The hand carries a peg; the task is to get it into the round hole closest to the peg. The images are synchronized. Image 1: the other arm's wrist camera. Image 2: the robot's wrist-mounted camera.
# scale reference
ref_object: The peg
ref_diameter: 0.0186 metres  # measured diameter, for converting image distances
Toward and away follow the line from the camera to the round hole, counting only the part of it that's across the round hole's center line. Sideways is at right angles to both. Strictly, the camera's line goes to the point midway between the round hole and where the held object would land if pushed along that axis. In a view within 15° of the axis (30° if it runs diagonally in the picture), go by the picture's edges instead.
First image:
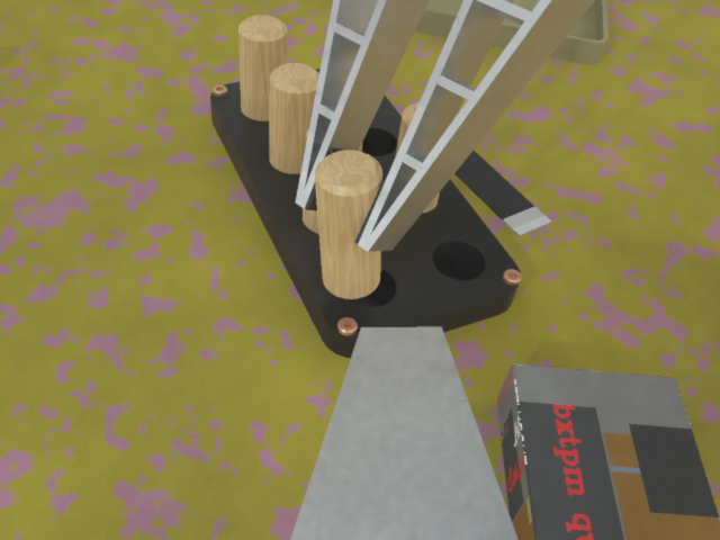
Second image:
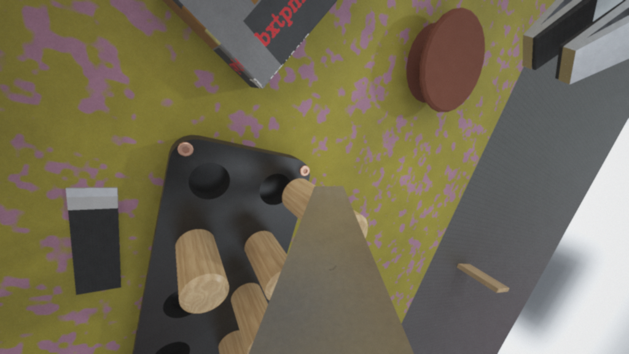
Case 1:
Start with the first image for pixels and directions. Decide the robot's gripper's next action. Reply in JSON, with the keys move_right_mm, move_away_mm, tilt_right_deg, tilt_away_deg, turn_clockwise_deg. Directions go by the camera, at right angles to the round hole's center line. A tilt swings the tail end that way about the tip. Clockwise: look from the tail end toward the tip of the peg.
{"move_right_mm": 5.8, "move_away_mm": 5.9, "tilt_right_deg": 6, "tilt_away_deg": 3, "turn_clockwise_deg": 0}
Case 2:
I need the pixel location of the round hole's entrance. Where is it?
(368, 285)
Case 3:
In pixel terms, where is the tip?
(351, 279)
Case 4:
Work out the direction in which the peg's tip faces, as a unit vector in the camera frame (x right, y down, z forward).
[0.01, 0.65, 0.76]
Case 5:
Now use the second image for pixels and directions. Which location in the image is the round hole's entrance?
(275, 189)
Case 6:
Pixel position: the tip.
(295, 193)
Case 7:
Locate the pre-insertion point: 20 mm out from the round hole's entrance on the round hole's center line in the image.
(290, 203)
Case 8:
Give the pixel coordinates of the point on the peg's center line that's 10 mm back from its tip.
(305, 200)
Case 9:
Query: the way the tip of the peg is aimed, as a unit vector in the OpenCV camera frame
[-0.57, -0.34, 0.75]
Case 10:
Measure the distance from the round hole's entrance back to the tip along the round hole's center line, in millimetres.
8.4
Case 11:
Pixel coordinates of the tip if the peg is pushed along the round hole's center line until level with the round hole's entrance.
(289, 187)
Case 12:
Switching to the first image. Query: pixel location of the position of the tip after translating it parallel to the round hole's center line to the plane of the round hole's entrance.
(349, 296)
